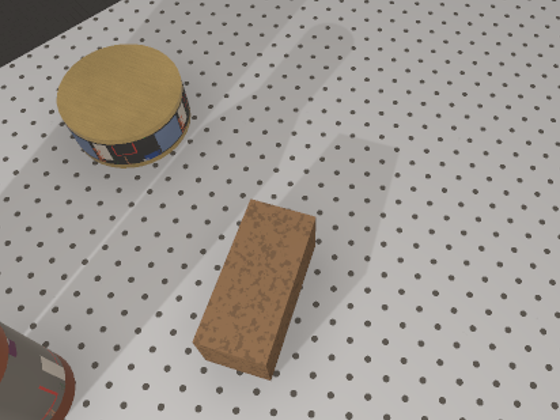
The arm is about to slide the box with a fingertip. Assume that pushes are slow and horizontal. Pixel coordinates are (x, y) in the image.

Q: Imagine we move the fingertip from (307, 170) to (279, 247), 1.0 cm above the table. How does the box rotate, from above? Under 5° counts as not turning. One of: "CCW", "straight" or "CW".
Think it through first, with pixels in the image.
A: In the image, it goes mostly down.
The center of mass is at (260, 288). Projected to the push's height, it's at (262, 294).
The push's line passes through the center of mass.
Pushing down, through the center of mass, slides it with almost no turn.
Answer: straight
